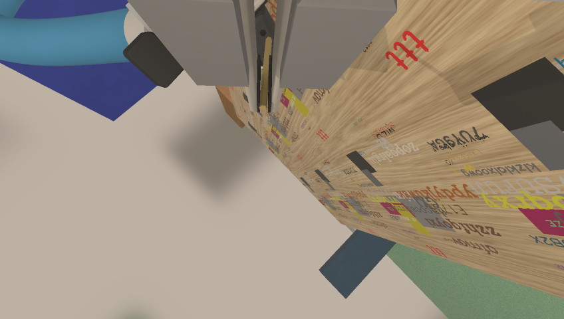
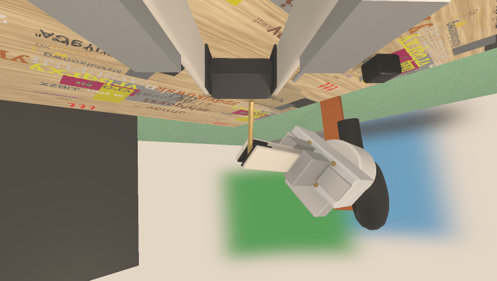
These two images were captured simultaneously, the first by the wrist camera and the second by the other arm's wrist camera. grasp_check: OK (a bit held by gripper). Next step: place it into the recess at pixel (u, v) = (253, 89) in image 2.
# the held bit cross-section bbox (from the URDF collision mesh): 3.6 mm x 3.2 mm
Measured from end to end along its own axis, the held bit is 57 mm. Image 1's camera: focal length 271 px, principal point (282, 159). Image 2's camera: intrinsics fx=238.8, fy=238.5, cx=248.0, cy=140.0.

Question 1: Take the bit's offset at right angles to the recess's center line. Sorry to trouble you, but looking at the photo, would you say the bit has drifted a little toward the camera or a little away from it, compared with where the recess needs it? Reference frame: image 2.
away

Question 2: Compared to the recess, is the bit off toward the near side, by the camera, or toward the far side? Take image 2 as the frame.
Toward the far side, 3.5 mm.

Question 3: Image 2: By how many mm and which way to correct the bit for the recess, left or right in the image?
1.0 mm right

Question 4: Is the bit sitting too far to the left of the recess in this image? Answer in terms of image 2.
Yes

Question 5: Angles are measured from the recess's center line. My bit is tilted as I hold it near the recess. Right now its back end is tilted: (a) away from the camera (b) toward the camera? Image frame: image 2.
b
